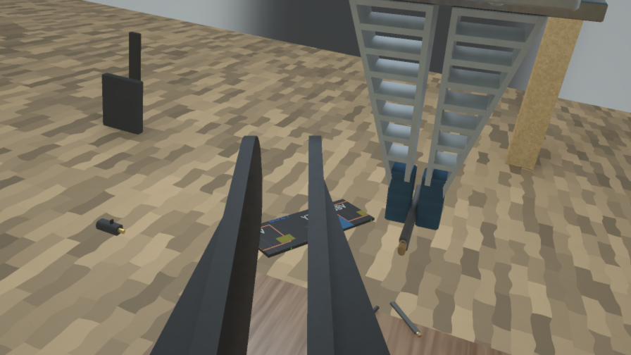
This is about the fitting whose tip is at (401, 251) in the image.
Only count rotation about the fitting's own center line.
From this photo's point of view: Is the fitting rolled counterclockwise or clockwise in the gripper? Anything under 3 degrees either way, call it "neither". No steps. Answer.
counterclockwise
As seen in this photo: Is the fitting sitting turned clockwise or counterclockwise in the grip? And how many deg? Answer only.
13 degrees counterclockwise
